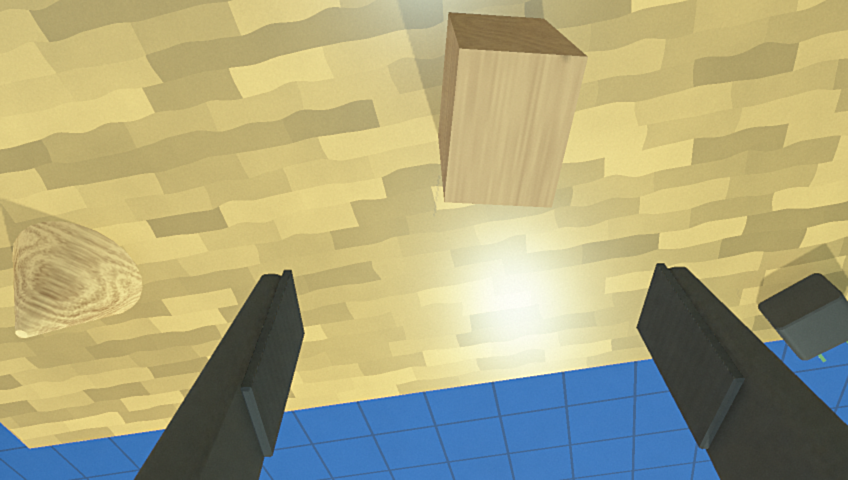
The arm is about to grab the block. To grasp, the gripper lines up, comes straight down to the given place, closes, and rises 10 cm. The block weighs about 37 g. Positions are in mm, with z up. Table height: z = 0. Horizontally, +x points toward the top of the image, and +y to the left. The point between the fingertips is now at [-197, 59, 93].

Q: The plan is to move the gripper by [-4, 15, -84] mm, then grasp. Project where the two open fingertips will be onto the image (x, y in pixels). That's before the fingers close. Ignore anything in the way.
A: [304, 151] and [506, 148]

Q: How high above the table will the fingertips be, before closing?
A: 9 mm

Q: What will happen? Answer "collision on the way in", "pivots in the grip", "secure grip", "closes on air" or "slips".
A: collision on the way in
